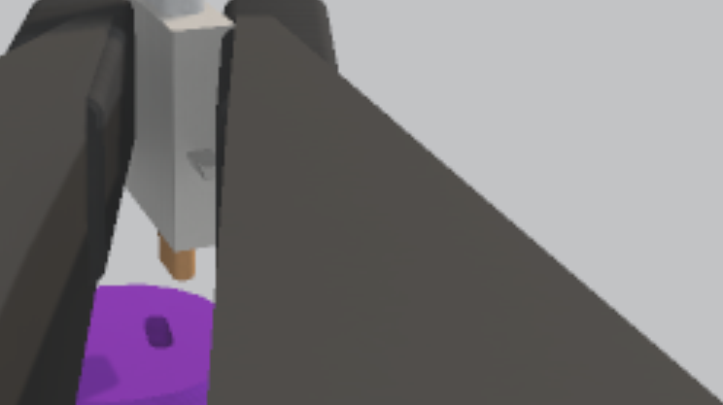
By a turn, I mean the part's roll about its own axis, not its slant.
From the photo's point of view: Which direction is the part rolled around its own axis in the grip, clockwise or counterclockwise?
counterclockwise
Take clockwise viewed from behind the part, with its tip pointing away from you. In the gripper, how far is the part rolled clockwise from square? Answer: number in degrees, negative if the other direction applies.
-20
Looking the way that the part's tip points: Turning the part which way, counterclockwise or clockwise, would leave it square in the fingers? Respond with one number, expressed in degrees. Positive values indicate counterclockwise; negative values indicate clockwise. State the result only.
-20
